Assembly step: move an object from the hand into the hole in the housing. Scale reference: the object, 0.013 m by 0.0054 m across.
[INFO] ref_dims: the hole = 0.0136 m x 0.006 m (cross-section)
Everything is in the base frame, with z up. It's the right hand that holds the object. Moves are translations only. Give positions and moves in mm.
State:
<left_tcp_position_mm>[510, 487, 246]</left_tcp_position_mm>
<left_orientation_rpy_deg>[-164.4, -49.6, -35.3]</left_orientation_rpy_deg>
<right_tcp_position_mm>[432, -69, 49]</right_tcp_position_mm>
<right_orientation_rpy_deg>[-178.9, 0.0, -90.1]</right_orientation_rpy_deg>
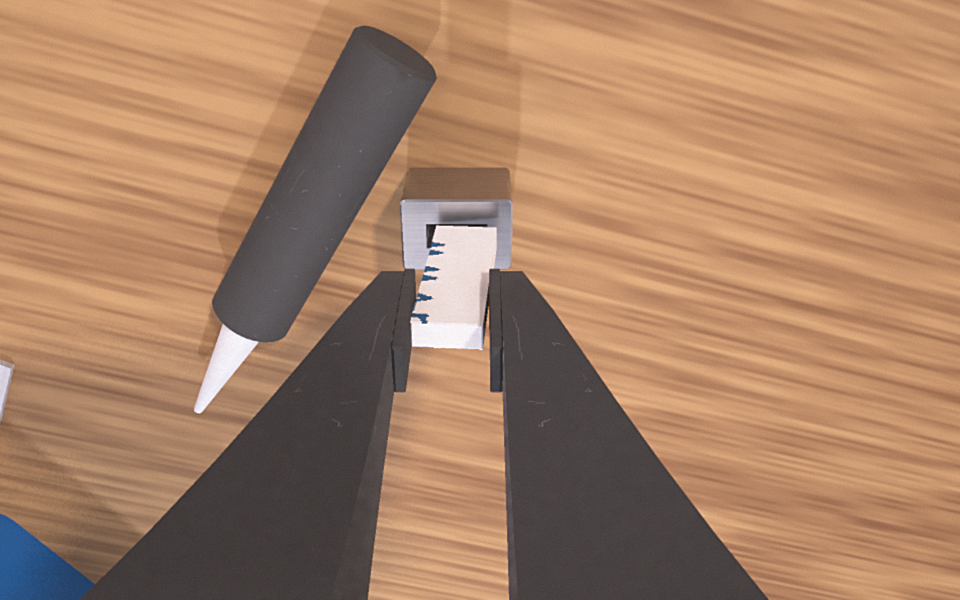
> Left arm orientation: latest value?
[-164.4, -49.6, -35.3]
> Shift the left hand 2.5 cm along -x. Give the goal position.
[485, 487, 246]
